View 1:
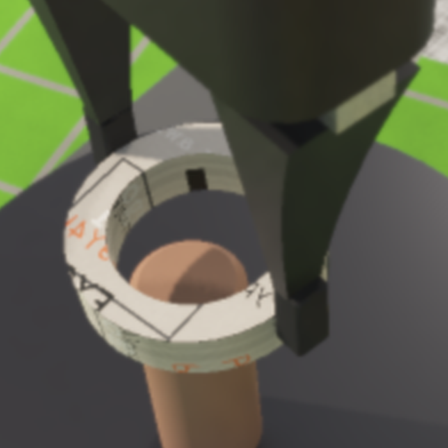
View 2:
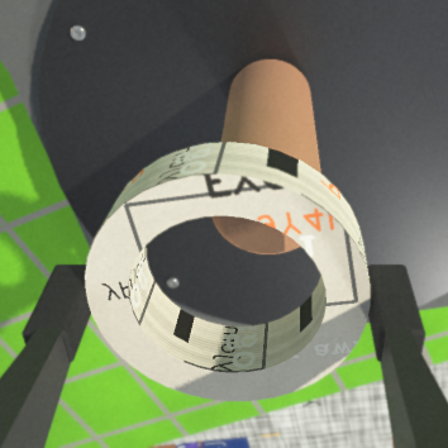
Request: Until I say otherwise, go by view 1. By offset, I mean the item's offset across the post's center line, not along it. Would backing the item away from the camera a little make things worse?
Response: No

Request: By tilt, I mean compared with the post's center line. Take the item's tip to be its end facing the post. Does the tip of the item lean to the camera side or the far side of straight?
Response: It leans to the far side, by 4°.

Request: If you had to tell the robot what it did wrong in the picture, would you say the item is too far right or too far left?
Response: I'd say it's too far right.

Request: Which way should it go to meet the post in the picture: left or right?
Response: Left

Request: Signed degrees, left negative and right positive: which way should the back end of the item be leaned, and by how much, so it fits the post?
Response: +2°

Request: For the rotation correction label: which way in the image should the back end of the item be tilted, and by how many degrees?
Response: Right, 2°
